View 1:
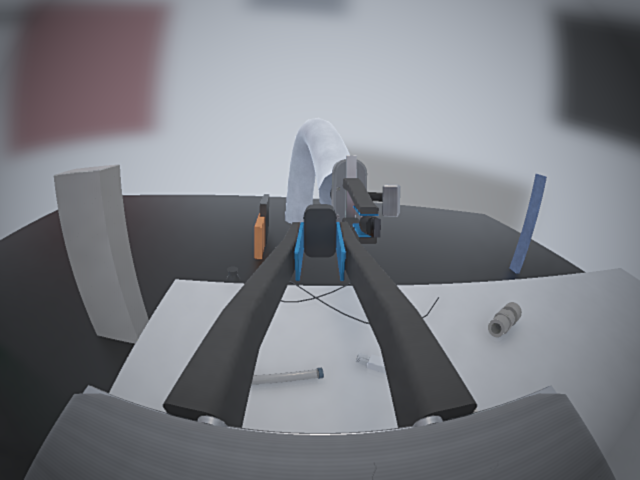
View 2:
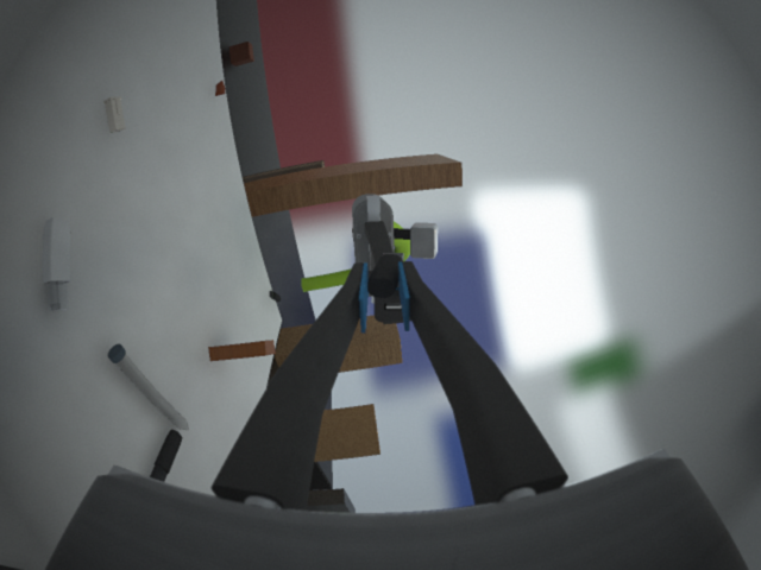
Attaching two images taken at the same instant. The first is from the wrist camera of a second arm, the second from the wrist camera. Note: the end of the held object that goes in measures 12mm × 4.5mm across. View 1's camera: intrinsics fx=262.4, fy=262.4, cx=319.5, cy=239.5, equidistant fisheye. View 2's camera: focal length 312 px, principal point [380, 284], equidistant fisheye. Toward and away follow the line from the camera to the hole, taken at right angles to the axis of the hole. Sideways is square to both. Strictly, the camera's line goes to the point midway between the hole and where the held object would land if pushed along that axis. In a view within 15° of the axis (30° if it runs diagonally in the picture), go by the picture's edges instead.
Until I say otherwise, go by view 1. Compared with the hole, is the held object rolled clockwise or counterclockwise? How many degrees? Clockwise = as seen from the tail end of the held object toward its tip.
0 degrees
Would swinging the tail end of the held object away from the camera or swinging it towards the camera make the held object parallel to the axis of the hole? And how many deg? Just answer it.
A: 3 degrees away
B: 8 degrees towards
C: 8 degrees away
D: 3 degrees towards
B
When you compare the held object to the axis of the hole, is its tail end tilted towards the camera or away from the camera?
away
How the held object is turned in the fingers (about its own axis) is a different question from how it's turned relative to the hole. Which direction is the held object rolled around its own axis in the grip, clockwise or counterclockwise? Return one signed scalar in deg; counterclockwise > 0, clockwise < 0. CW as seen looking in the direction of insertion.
0
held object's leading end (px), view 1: [377, 228]
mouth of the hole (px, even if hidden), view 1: [324, 228]
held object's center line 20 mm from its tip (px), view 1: [371, 226]
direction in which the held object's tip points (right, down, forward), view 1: [0.00, 0.12, -0.99]
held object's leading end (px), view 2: [393, 256]
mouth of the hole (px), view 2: [393, 306]
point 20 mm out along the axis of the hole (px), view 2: [395, 322]
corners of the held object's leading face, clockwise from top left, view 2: [383, 252], [403, 253], [403, 260], [383, 259]
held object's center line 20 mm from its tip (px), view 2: [388, 267]
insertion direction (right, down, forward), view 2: [0.00, -0.39, 0.92]
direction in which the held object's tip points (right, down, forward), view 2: [0.16, -0.38, 0.91]
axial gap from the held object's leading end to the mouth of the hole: 1.1 mm
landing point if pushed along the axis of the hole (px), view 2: [393, 255]
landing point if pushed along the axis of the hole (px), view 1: [377, 228]
